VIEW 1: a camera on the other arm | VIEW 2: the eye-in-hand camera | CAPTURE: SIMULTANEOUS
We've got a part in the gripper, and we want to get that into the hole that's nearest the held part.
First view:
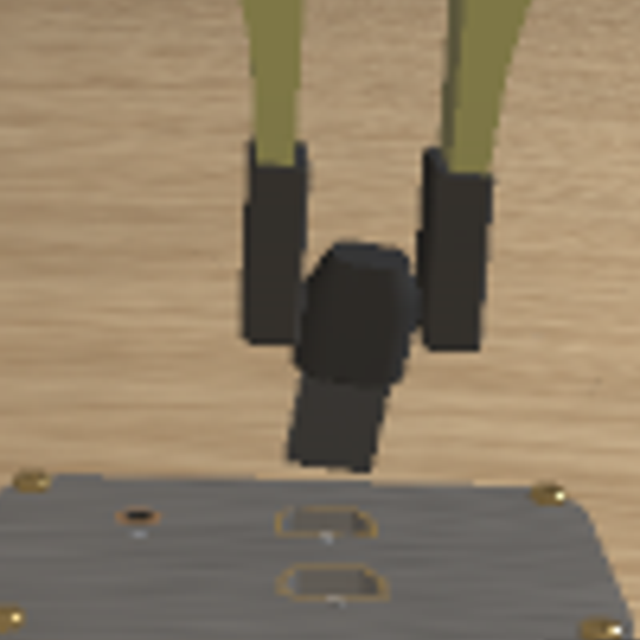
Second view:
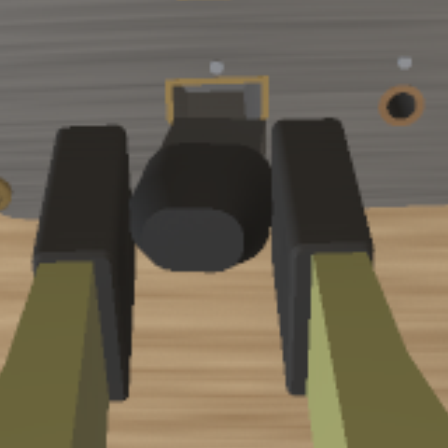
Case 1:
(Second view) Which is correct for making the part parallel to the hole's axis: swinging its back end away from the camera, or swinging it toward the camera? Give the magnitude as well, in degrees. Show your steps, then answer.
Tip at [220, 147]
30 mm back along its center line: [195, 230]
If it were straight, that would be at [229, 280]
The difference has a component of 47.5 px toward the camera
At about 7.16 px/mm, that's 47.5 / 7.16 = 6.6 mm
Its back end leans asin(6.6 / 30) = 13° that way, so its tip points away from the camera
Final answer: away, 13 degrees

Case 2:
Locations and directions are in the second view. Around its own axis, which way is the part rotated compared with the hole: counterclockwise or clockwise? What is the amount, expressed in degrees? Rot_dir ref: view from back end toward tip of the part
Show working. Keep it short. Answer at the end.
Across its tip, its midline runs from [175, 146] to [265, 148]
Matched to the hole, that would run from [175, 146] to [265, 148]
So it's rolled about 0°
Final answer: 0 degrees
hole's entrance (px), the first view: [324, 521]
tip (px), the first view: [327, 454]
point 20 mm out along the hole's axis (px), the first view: [331, 391]
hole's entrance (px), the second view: [217, 111]
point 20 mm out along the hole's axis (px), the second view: [222, 184]
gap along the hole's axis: 10.4 mm
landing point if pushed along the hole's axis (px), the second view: [217, 111]
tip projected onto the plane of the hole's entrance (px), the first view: [324, 521]

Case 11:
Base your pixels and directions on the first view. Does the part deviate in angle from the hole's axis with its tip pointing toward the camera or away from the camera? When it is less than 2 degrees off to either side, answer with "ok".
away

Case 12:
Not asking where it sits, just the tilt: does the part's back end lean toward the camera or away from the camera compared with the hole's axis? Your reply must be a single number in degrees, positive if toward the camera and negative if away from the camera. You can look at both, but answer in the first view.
12

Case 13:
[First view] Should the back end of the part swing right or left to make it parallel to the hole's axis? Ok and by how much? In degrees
left, 8 degrees
